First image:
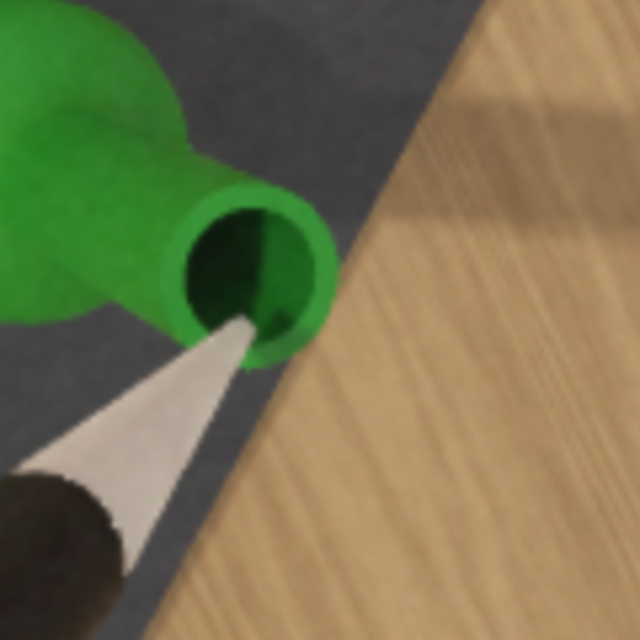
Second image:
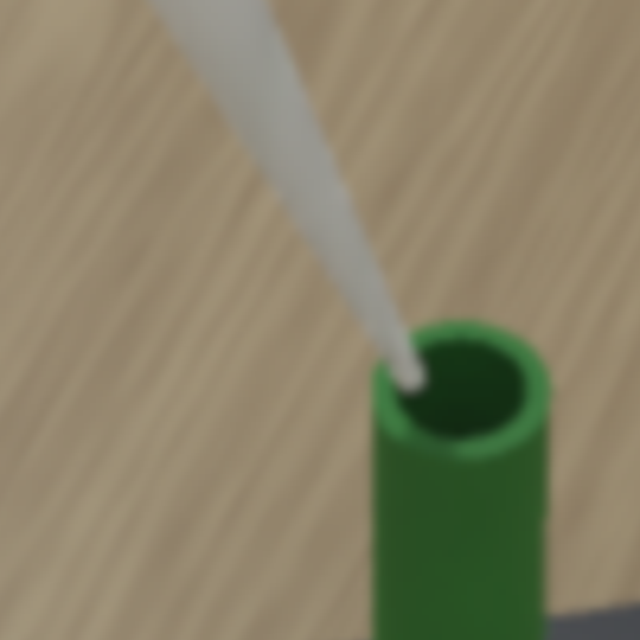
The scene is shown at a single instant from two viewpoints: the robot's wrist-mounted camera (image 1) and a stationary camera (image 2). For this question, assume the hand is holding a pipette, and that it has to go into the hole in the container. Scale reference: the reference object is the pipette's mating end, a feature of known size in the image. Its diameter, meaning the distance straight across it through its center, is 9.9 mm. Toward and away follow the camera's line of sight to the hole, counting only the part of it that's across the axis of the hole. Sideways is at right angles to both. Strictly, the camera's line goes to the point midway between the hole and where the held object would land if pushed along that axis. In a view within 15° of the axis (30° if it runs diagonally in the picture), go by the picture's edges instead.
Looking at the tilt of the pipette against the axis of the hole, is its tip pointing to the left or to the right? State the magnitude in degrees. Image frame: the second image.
26 deg right
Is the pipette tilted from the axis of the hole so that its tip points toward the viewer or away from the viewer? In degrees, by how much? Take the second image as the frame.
24 deg toward
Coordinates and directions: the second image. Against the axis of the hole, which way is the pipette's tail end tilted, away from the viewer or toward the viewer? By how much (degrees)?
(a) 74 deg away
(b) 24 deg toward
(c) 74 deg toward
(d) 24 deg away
d
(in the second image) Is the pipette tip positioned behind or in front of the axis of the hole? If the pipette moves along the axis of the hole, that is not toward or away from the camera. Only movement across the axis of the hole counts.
In front
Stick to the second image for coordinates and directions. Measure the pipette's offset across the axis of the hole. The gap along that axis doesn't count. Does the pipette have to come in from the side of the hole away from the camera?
No
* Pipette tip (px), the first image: (241, 330)
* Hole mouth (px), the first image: (250, 276)
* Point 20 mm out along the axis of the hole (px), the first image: (351, 329)
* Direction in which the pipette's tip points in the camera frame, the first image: [0.41, -0.13, 0.90]
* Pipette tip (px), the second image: (413, 383)
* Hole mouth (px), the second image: (460, 388)
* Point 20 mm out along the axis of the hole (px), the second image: (462, 218)
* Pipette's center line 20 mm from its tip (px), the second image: (302, 173)
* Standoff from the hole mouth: 2.1 mm
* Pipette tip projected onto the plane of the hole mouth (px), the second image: (413, 401)
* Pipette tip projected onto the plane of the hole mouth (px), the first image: (232, 324)
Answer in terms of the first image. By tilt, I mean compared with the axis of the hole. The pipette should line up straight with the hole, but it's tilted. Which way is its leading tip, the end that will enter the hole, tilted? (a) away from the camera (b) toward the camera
a
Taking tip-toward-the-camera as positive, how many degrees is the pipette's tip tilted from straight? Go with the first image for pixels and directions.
-29 degrees
